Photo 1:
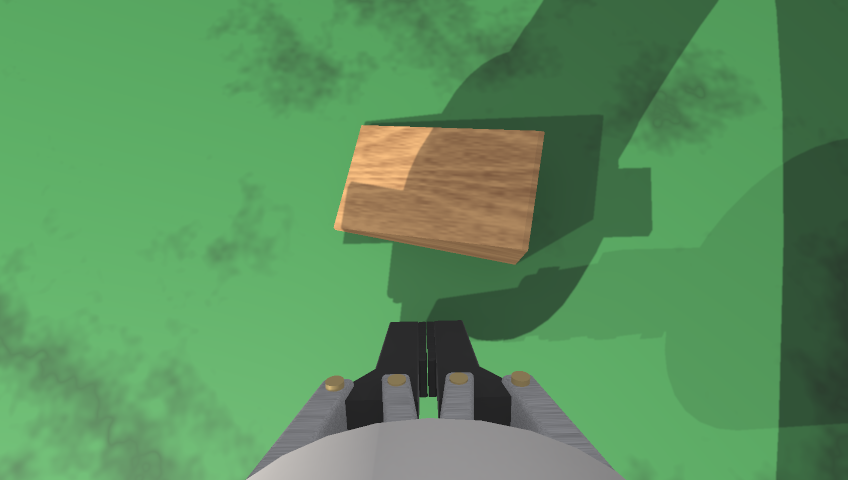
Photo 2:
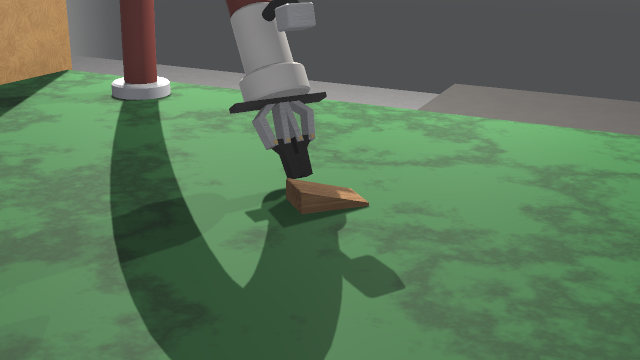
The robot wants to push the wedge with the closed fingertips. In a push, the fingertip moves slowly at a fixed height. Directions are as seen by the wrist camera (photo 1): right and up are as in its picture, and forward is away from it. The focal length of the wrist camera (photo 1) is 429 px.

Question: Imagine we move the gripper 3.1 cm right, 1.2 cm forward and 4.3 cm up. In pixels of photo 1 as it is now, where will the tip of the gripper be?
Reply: (511, 210)

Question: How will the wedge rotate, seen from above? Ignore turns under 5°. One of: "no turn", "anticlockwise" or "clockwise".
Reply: anticlockwise

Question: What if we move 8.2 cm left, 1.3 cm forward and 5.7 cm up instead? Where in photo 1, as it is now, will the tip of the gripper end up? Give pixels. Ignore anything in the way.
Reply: (201, 172)

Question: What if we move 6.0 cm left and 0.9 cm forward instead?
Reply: (258, 332)

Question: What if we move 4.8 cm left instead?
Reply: (283, 338)

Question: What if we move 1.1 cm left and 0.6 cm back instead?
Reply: (393, 342)
